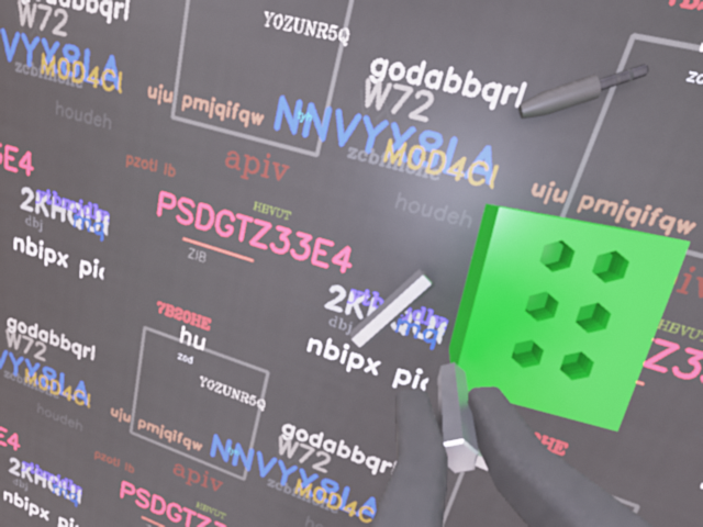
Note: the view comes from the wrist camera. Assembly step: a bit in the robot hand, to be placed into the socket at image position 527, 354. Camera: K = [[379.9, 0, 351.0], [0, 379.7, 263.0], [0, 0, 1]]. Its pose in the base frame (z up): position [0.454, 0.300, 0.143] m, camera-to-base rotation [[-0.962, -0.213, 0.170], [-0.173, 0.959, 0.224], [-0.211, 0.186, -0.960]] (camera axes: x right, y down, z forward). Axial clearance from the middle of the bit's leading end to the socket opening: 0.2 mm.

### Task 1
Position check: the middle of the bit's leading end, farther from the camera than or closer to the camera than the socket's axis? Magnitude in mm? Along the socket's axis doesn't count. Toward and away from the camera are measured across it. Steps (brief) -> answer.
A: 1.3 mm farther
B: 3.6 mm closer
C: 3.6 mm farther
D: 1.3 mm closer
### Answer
Tip at (451, 374), socket at (527, 354)
Gap along the axis ≈ 0.2 mm
Pushed straight in, it lands at (451, 374)
Its miss has a component of 4.0 px farther from the camera
Scale that way ≈ 3.18 px/mm
Offset = 4.0 / 3.18 = 1.3 mm
So: A

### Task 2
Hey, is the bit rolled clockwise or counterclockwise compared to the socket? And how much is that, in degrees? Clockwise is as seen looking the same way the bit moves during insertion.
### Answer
Counterclockwise, 1°

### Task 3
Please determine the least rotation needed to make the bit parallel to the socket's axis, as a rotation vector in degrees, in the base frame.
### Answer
[0, 0, 0]

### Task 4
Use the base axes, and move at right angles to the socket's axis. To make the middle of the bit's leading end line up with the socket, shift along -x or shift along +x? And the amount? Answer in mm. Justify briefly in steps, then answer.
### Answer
Move right ≈ 22.7 mm, along [-0.87, -0.49, 0.00]
Move farther from the camera ≈ -1.3 mm, along [-0.49, 0.87, 0.00]
x: 22.7 × -0.87 + -1.3 × -0.49 = -19.1 mm
So: -x, 19.1 mm

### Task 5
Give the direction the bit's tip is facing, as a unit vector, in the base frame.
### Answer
[0.00, 0.00, -1.00]

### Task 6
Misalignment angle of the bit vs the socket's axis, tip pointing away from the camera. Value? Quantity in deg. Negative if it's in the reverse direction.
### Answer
0

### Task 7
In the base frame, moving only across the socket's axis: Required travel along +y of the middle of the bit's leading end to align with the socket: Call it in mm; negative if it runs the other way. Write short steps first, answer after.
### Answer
Move right ≈ 22.7 mm, along [-0.87, -0.49, 0.00]
Move farther from the camera ≈ -1.3 mm, along [-0.49, 0.87, 0.00]
y: 22.7 × -0.49 + -1.3 × 0.87 = -12.3 mm
So: -12.3

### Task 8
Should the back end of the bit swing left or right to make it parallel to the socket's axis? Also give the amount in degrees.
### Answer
0°

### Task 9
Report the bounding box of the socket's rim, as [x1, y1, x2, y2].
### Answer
[511, 339, 543, 367]

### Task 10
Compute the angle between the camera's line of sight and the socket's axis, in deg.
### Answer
26°

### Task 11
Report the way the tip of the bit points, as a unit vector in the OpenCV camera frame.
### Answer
[0.21, -0.19, 0.96]
